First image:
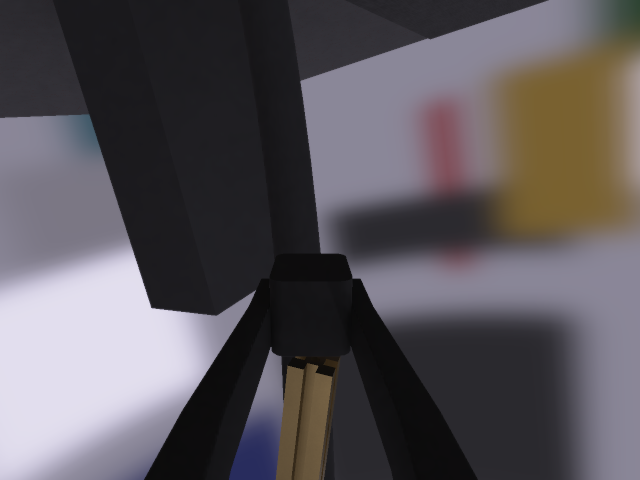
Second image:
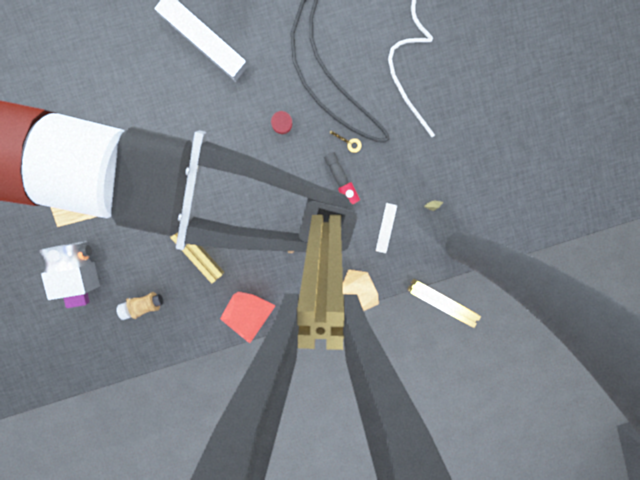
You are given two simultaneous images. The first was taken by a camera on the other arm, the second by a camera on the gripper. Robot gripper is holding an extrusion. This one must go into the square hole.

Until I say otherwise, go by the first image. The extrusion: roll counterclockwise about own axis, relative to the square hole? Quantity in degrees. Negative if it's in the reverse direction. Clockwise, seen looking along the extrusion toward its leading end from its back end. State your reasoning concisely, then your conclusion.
Across its leading end, its midline runs from (294, 354) to (336, 364)
Matched to the square hole, that would run from (293, 357) to (337, 361)
So it's rolled about 15° counterclockwise
Answer: 15
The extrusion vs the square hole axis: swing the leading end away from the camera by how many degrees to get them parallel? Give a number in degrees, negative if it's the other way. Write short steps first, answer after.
Leading end at (315, 359)
50 mm back along its center line: (304, 452)
If it were straight, that would be at (315, 452)
The difference has a component of 0.6 px closer to the camera
At about 1.65 px/mm, that's 0.6 / 1.65 = 0.4 mm
Its back end leans asin(0.4 / 50) = 0° that way
Answer: 0
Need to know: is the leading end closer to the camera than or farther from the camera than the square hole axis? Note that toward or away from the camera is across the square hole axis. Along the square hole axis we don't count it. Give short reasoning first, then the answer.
The first image: leading end at (315, 359), square hole at (315, 333)
The second image: leading end at (326, 228), square hole at (328, 224)
Let g be the gap along the axis, d the offset away from the first image's camera, and s the offset to the right in the first image
s ≈ -0.1 mm
In the first image it looks 11.3 mm out along the axis: 0.88 g - 0.47 d = 11.3
In the second image it looks -1.9 mm across the axis (right is positive): 0.95 d + 0.32 s = -1.9
Solving: g = 11.8 mm, d = -2.0 mm
Answer: Closer
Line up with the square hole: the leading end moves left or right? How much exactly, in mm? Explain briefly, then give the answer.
Leading end at (315, 359), square hole at (315, 333)
Gap along the axis ≈ 11.7 mm
Pushed straight in, it lands at (315, 335)
Its miss has a component of 0.1 px left
Scale that way ≈ 2.22 px/mm
Offset = 0.1 / 2.22 = 0.0 mm
Answer: 0.0 mm
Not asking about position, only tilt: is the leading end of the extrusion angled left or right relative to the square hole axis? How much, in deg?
Right, 6°
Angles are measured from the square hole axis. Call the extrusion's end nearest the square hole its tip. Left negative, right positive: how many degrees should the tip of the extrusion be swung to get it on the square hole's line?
-6°
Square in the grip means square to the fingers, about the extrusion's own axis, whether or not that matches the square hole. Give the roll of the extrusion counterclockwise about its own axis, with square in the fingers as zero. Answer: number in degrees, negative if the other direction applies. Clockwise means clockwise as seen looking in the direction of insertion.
0
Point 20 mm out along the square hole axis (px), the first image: (315, 373)
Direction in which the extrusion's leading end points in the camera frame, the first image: [0.11, -0.97, -0.21]
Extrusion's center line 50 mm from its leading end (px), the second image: (324, 260)
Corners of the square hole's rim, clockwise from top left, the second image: (318, 207), (345, 214), (338, 240), (311, 233)
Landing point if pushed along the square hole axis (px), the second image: (325, 223)
